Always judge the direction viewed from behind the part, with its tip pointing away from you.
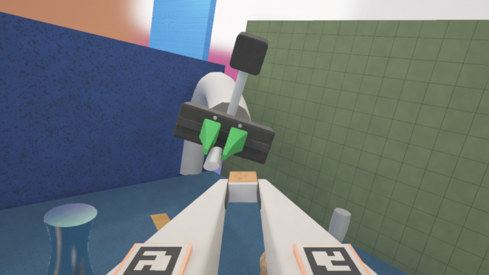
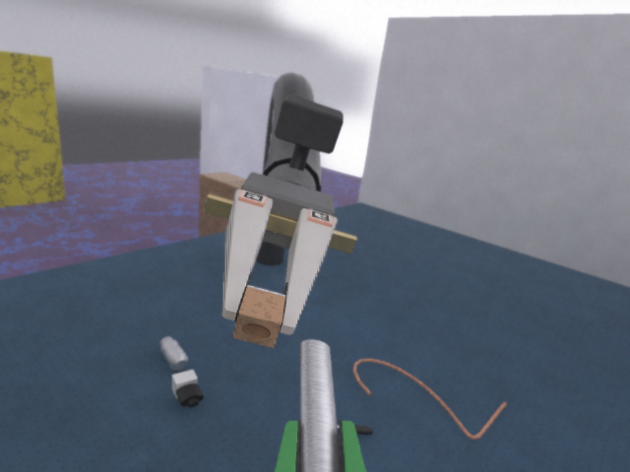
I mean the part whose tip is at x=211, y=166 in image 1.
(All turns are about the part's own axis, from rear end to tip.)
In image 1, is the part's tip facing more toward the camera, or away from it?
Toward
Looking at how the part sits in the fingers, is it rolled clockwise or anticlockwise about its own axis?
Clockwise
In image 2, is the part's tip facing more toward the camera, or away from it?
Away
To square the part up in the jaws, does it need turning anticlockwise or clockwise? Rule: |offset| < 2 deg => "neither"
Anticlockwise
